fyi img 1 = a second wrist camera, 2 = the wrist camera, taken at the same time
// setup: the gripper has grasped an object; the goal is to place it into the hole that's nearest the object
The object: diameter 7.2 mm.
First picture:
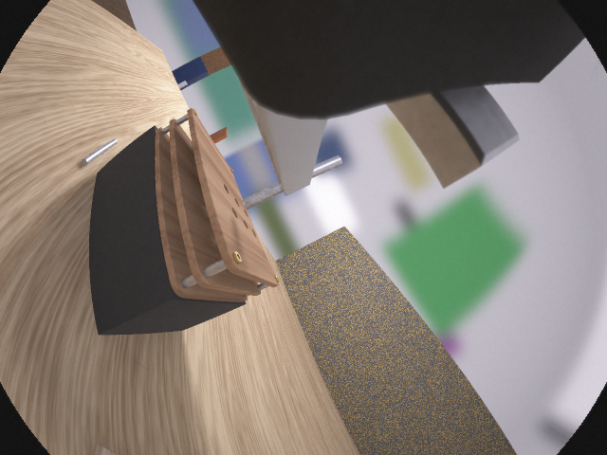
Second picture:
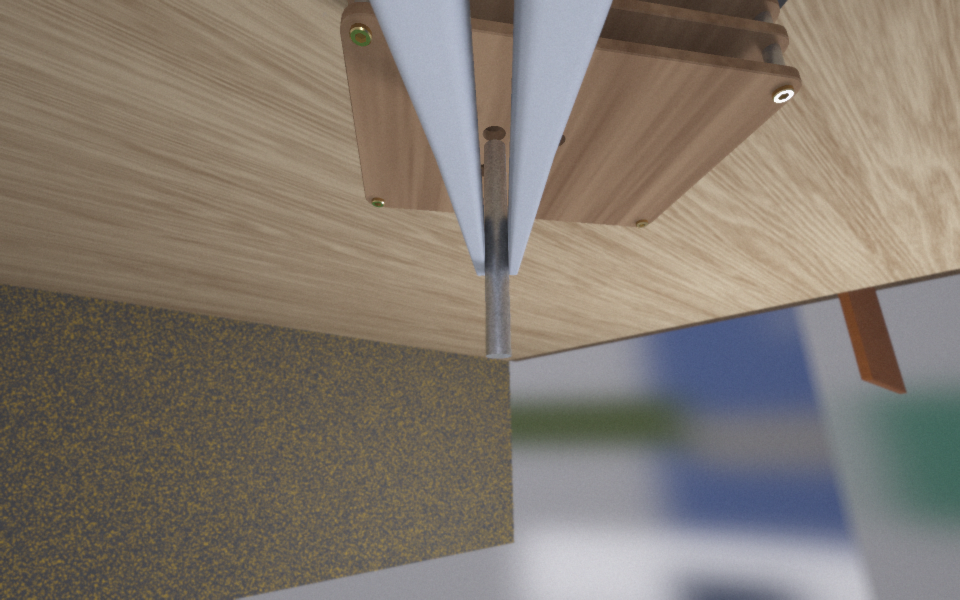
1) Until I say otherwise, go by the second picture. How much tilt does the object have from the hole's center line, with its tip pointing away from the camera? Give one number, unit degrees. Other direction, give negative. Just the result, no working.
0
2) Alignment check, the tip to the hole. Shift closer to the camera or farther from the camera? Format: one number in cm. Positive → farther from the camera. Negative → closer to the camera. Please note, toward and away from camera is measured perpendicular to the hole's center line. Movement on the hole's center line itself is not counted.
0.5
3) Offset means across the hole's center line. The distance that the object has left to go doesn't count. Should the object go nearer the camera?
No
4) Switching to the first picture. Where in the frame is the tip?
(244, 204)
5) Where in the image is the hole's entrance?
(234, 212)
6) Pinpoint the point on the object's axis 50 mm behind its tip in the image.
(313, 171)
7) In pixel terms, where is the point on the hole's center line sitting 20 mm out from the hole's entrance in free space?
(261, 199)
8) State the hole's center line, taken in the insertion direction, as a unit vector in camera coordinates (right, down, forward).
[-0.89, 0.44, -0.07]
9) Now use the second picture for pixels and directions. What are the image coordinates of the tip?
(494, 146)
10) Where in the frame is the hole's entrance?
(494, 133)
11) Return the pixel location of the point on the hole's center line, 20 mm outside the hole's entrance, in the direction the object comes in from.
(495, 183)
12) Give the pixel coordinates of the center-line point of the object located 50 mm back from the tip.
(497, 289)
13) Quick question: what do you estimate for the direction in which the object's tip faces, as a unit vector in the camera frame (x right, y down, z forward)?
[-0.01, -0.95, 0.31]
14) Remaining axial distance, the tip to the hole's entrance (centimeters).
0.9 cm
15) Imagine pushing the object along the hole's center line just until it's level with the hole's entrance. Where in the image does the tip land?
(494, 124)
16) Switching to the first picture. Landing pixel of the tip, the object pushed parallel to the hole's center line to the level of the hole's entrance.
(232, 211)
